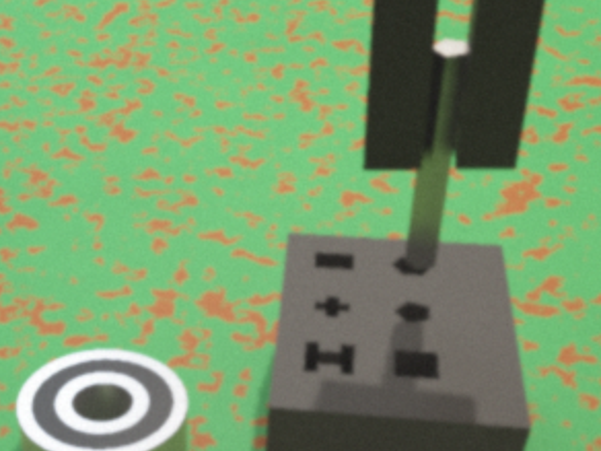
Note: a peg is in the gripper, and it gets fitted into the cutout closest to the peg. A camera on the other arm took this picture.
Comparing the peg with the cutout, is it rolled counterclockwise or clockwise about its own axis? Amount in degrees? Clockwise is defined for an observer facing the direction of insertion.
Can't tell exactly from this view: somewhere between 7 degrees clockwise and 21 degrees counterclockwise. A closer look or another angle would help.

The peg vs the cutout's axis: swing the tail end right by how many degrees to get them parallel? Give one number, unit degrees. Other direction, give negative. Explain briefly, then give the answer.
Tip at (421, 260)
50 mm back along its center line: (450, 56)
If it were straight, that would be at (459, 51)
The difference has a component of 7.9 px left
At about 5.03 px/mm, that's 7.9 / 5.03 = 1.6 mm
Its tail end leans asin(1.6 / 50) = 2° that way, so its tip points right
So: 2

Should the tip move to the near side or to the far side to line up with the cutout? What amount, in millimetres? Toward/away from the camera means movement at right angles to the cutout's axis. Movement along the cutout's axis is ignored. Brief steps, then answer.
Tip at (421, 260), cutout at (413, 312)
Gap along the axis ≈ 12.0 mm
Pushed straight in, it lands at (413, 302)
Its miss has a component of 9.1 px to the far side
Scale that way ≈ 2.33 px/mm
Offset = 9.1 / 2.33 = 3.9 mm
So: near side, 3.9 mm

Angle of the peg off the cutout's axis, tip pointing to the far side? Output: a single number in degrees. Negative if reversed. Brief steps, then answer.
If it were straight, the peg would be seen about 58° from end-on
It's seen about 55° from end-on
Its tail end leans 58 - 55 = 3° to the near side, so its tip points to the far side
So: 3
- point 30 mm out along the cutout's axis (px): (434, 201)
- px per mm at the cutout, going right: 4.2
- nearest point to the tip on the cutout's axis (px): (421, 270)
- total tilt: 4 degrees
